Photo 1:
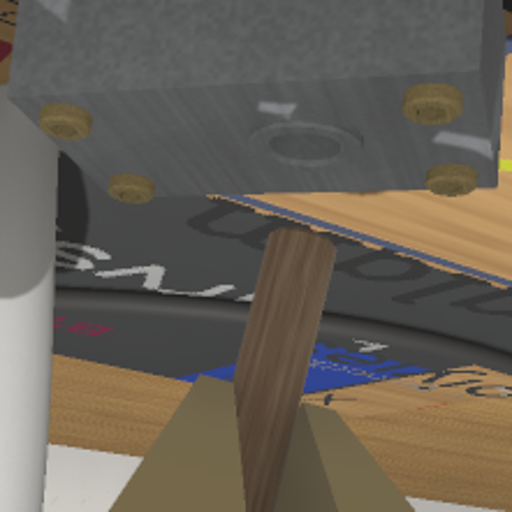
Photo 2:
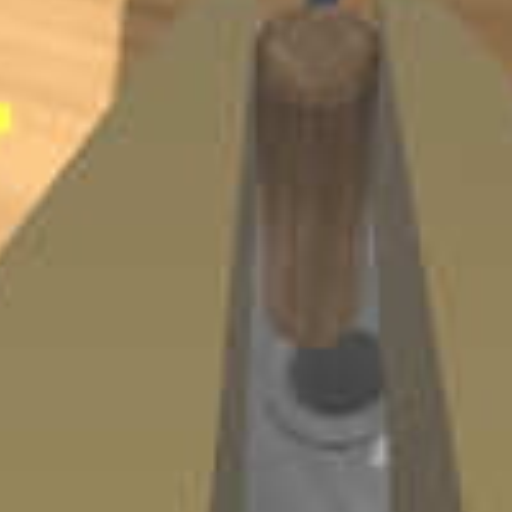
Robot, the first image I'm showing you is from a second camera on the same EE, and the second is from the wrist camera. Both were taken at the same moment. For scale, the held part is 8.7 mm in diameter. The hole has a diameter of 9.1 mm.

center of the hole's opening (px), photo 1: (304,150)
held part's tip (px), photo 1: (303,238)
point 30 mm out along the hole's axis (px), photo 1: (284,384)
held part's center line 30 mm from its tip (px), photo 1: (246,470)
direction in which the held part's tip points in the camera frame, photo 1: [0.24, -0.96, 0.13]
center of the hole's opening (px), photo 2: (338,367)
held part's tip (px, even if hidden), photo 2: (311,305)
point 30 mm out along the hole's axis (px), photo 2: (290,192)
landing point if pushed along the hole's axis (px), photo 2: (328,365)
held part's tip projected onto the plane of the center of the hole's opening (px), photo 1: (311,152)

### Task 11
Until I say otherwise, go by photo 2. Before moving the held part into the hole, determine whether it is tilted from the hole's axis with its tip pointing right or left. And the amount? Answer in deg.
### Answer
left, 8 degrees

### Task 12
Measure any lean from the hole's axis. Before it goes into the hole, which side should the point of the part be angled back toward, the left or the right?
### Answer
It should be angled back toward the right.
